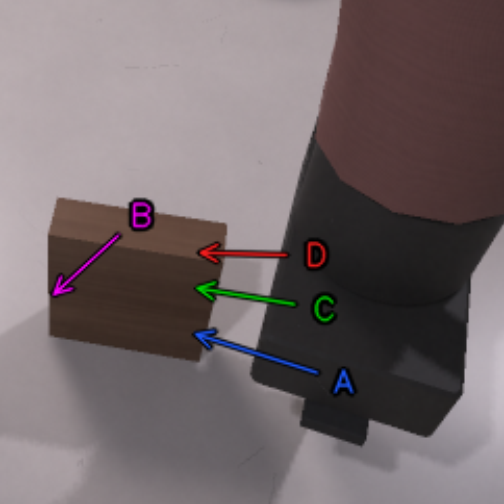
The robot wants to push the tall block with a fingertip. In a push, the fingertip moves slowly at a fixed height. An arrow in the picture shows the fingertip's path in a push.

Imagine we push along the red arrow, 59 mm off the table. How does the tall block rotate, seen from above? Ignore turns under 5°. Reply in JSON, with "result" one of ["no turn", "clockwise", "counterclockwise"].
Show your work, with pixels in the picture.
The push goes from (286, 255) to (200, 252).
In the picture, it goes mostly left.
The center of mass is at (131, 283). Projected to the push's height, it's at (135, 250).
The push's line passes through the center of mass.
Pushing left, through the center of mass, slides it with almost no turn.
Answer: {"result": "no turn"}
